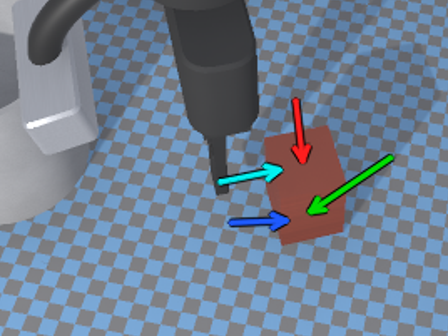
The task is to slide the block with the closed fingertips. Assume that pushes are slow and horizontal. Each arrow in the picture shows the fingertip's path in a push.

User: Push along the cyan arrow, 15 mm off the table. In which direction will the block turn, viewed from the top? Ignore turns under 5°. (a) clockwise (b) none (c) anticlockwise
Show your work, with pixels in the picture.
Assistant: The push goes from (220, 182) to (279, 169).
In the picture, it goes mostly right.
The center of mass is at (304, 185). Projected to the push's height, it's at (304, 194).
The push's line passes above the center of mass.
Pushing right, above the center of mass, turns it clockwise.
Answer: a
